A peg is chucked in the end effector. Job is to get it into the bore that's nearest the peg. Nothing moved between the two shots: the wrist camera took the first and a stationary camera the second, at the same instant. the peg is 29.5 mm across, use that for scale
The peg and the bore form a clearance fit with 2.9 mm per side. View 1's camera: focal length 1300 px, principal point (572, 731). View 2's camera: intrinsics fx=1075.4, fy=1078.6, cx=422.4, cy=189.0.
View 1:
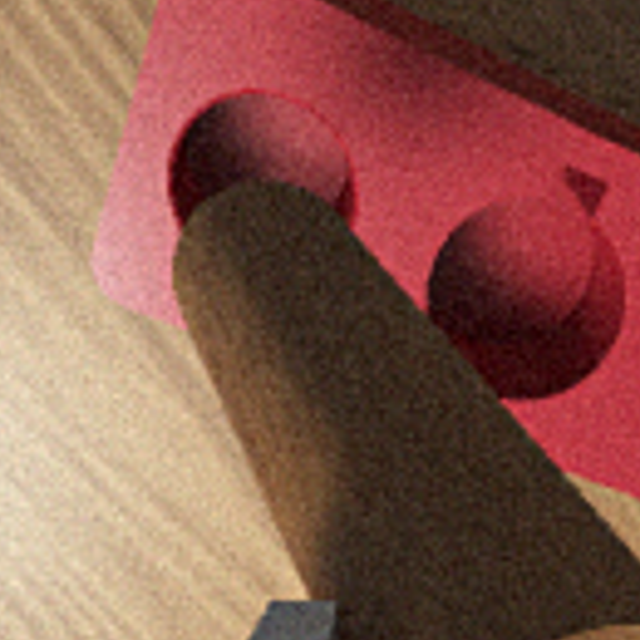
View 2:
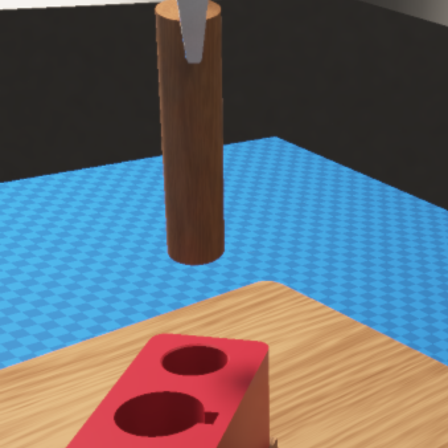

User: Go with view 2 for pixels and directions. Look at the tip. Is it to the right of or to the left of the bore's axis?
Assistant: right

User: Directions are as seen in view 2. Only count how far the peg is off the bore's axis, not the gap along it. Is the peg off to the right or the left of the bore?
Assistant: It's off to the right.

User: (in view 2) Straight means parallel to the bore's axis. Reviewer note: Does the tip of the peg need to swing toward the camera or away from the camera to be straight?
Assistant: The tip needs to swing 11.9° toward the camera.

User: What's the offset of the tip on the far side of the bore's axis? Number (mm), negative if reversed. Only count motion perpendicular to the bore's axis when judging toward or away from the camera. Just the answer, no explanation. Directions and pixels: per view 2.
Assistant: -1.7

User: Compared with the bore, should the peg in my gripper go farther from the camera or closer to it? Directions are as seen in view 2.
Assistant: It should go farther from the camera.
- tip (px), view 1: (269, 278)
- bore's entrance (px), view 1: (264, 192)
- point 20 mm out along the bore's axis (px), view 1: (262, 218)
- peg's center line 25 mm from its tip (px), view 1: (303, 332)
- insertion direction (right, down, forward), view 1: [-0.17, -0.58, 0.80]
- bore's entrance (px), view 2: (195, 359)
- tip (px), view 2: (196, 249)
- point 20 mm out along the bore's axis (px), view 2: (194, 325)
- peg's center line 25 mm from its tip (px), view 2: (194, 208)
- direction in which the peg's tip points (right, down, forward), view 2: [-0.08, 0.86, 0.50]
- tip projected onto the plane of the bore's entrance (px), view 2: (199, 360)
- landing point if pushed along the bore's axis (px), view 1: (273, 180)

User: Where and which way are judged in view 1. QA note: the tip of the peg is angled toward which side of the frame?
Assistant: Left

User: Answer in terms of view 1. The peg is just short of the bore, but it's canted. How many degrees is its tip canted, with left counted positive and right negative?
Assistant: +11.8°
